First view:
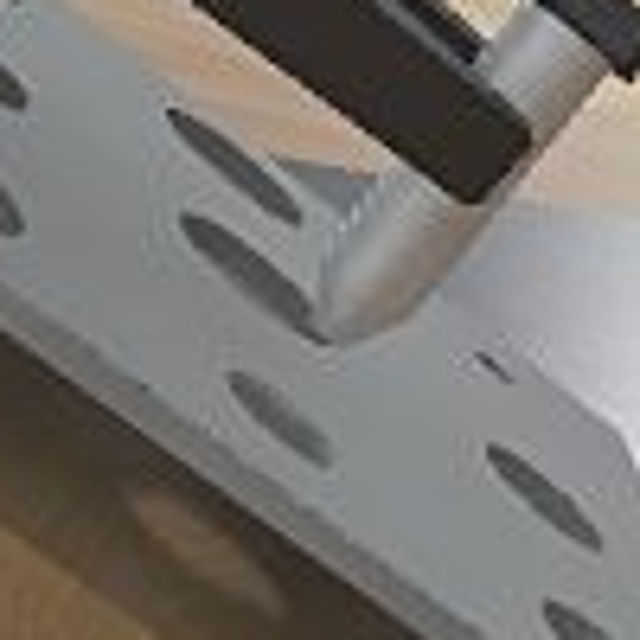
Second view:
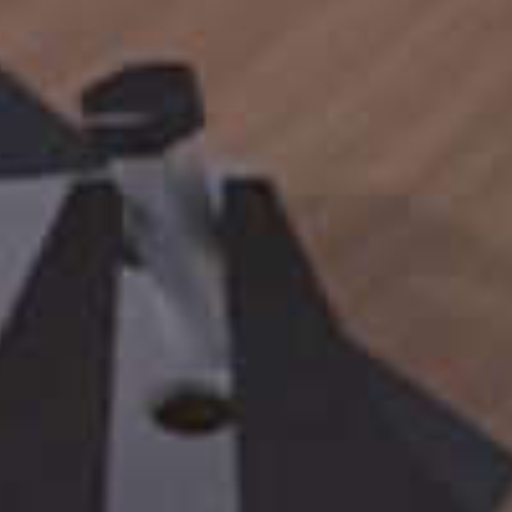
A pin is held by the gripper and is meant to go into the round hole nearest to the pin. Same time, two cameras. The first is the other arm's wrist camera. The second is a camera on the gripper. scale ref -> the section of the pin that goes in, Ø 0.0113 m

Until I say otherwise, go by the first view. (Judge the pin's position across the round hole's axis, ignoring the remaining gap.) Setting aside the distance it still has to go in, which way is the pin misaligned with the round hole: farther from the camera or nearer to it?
Nearer
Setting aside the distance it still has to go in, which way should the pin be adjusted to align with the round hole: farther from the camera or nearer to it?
Farther
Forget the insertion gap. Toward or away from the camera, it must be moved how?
Away from the camera
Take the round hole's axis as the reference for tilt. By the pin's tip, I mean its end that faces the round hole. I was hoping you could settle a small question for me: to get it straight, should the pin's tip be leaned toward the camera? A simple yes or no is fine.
No
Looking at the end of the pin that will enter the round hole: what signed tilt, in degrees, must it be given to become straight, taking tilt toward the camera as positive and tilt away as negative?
-11°
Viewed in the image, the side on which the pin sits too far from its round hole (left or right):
Left
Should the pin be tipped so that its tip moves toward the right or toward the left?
Its tip should move toward the left.
